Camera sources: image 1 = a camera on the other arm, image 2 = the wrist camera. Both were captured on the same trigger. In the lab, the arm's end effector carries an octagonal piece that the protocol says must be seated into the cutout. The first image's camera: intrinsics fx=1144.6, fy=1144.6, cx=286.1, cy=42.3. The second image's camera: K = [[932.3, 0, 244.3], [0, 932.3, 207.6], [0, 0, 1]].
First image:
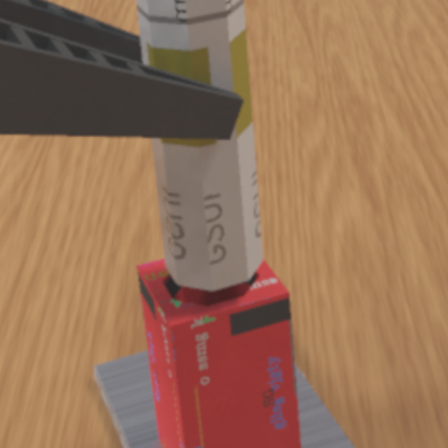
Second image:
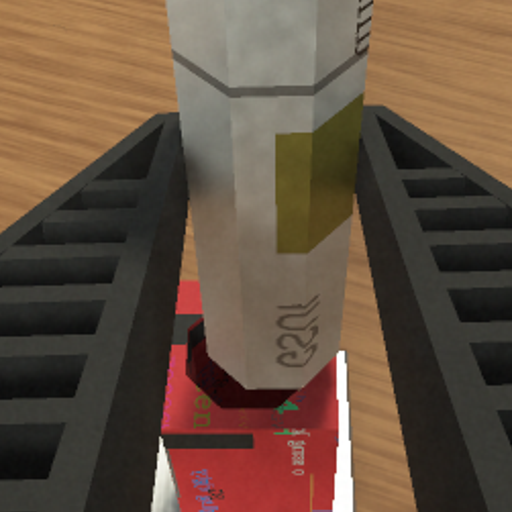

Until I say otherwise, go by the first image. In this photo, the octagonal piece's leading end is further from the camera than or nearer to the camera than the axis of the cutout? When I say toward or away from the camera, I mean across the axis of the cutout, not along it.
Nearer

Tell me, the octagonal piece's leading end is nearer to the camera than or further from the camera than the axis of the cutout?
Nearer

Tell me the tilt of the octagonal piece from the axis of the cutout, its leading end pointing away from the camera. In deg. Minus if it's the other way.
1

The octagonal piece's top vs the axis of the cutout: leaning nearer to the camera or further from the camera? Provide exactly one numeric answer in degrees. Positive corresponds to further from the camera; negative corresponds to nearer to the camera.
-1
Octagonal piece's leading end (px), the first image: (214, 263)
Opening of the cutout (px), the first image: (210, 278)
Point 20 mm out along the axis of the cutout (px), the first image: (203, 206)
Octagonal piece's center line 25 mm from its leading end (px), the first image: (205, 171)
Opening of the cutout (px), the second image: (250, 350)
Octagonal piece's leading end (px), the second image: (272, 330)
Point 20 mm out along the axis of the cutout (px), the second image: (245, 286)
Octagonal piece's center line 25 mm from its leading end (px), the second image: (271, 242)
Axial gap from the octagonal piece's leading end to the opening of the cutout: 6 mm
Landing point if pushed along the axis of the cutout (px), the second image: (273, 349)
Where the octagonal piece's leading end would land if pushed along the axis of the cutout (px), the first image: (216, 286)
